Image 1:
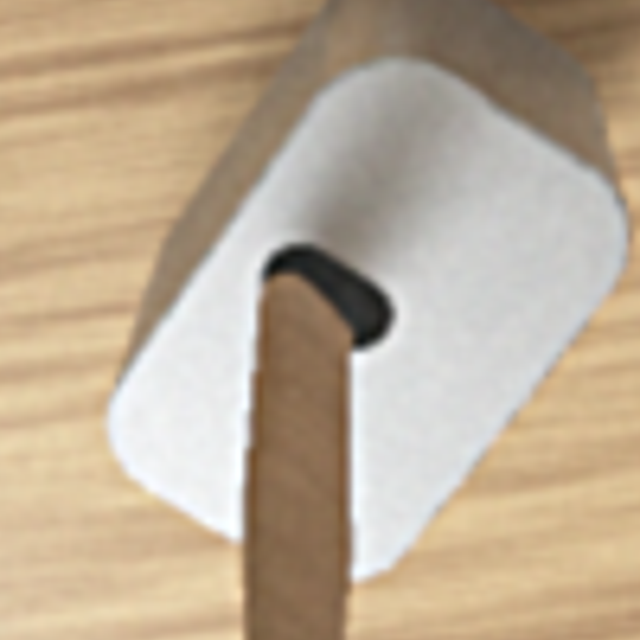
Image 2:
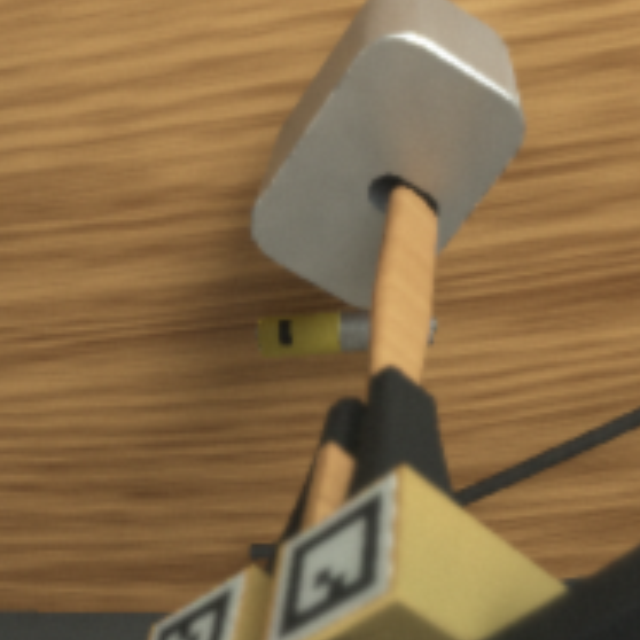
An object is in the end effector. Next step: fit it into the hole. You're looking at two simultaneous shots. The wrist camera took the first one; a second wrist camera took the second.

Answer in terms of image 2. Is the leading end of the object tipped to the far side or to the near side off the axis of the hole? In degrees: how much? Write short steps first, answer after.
If it were straight, the object would be seen about 27° from end-on
It's seen about 24° from end-on
Its tail end leans 27 - 24 = 3° to the near side, so its leading end points to the far side
Final answer: Far side, 3°

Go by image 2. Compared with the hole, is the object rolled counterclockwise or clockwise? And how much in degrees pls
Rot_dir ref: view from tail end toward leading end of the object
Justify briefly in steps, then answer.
Across its leading end, its midline runs from x=402, y=190 to x=426, y=213
Matched to the hole, that would run from x=400, y=193 to x=428, y=211
So it's rolled about 13° clockwise
Final answer: Clockwise, 13°

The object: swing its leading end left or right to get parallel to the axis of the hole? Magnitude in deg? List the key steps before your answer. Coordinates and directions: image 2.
Leading end at x=414, y=202
50 mm back along its center line: x=398, y=333
If it were straight, that would be at x=411, y=345
The difference has a component of 13.6 px left
At about 6.48 px/mm, that's 13.6 / 6.48 = 2.1 mm
Its tail end leans asin(2.1 / 50) = 2° that way, so its leading end points right
Final answer: Left, 2°
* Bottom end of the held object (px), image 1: x=305, y=301
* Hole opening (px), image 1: x=327, y=298
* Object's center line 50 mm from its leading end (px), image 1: x=295, y=576
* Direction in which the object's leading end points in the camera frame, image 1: [0.02, -0.33, 0.94]
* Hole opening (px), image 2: x=403, y=202
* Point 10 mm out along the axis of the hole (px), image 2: x=402, y=225
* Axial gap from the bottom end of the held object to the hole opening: 0.4 mm
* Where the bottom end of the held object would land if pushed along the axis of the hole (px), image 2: x=414, y=201
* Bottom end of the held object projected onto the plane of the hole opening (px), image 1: x=305, y=299
